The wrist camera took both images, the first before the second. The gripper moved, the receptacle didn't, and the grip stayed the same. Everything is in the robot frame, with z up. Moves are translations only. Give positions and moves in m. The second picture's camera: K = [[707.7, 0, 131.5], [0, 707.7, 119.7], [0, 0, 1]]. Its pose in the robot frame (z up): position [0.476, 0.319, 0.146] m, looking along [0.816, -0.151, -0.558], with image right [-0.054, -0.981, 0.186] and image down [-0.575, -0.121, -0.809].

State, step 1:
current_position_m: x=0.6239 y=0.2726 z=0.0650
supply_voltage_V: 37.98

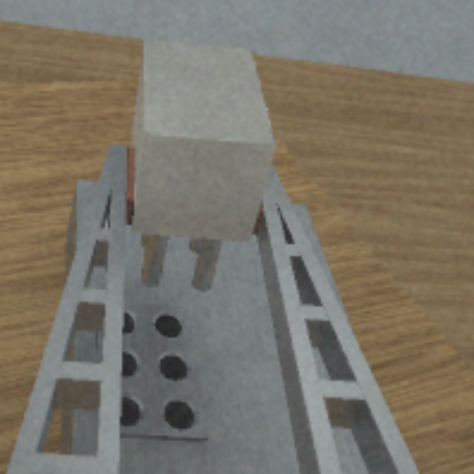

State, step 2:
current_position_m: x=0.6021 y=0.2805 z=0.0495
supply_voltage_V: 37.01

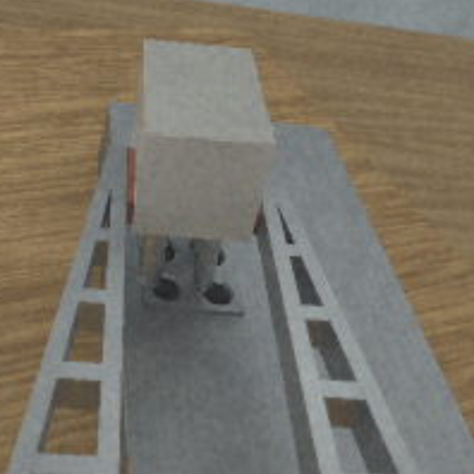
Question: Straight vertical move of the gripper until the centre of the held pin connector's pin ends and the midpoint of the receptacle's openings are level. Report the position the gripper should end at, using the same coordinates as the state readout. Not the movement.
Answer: x=0.6021 y=0.2805 z=0.0486

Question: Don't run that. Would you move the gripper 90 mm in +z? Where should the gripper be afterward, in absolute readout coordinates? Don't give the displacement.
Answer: x=0.6021 y=0.2805 z=0.1395

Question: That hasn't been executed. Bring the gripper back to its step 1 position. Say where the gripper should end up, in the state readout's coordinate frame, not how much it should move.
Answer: x=0.6239 y=0.2726 z=0.0650
